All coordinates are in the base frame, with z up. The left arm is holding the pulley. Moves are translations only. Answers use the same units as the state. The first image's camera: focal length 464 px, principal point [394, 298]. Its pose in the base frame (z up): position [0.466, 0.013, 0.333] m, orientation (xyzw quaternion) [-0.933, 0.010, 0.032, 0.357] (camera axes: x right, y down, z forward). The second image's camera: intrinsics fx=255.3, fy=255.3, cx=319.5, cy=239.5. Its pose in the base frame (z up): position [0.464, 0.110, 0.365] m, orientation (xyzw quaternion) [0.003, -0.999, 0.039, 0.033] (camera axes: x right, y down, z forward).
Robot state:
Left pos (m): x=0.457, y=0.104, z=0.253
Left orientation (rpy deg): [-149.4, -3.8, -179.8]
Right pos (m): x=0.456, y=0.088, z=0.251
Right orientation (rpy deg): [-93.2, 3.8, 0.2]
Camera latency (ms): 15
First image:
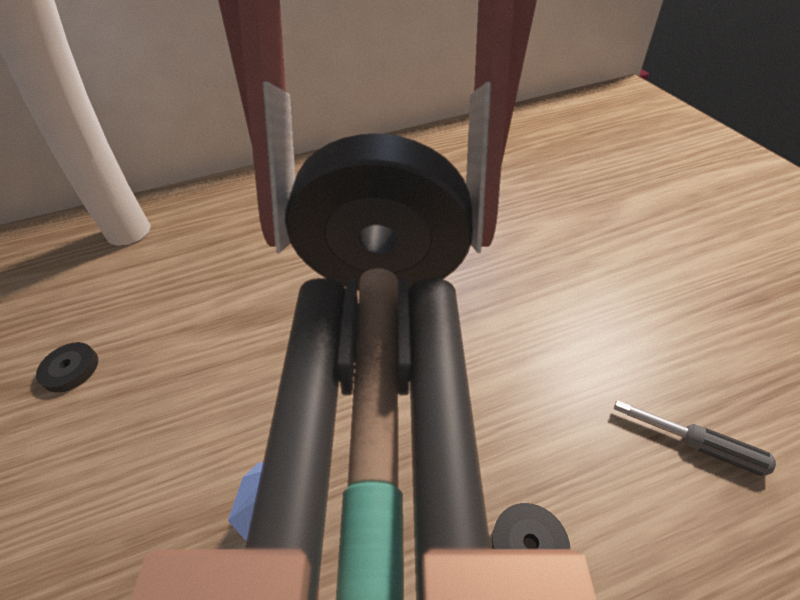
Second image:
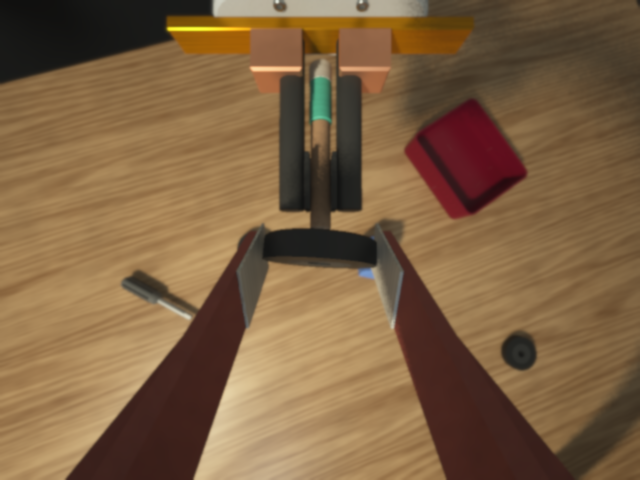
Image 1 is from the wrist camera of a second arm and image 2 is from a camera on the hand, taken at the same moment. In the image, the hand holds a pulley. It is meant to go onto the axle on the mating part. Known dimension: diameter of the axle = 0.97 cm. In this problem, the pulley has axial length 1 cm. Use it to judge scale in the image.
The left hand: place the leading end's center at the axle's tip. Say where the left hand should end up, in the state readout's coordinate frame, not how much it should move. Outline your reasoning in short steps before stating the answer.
Now at x=0.457, y=0.104, z=0.253
Move by x=0.000, y=-0.006, z=-0.009
x: 0.457 + 0.000 = 0.457
y: 0.104 - 0.006 = 0.098
z: 0.253 - 0.009 = 0.244
Final answer: x=0.457, y=0.098, z=0.244
